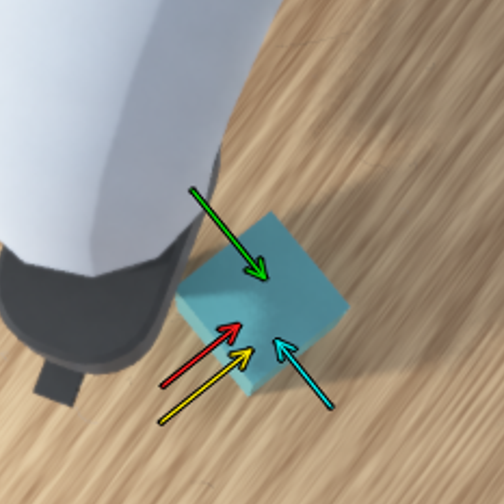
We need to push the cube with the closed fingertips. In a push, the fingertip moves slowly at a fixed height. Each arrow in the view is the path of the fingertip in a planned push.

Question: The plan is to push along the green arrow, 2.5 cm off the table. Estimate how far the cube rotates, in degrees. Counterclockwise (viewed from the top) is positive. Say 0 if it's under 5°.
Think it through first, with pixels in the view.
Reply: The push goes from (192, 190) to (264, 278).
In the view, it goes mostly down.
The center of mass is at (259, 308).
The push's line passes right of the center of mass.
Pushing down, right of the center of mass, turns it clockwise.
Answer: -10
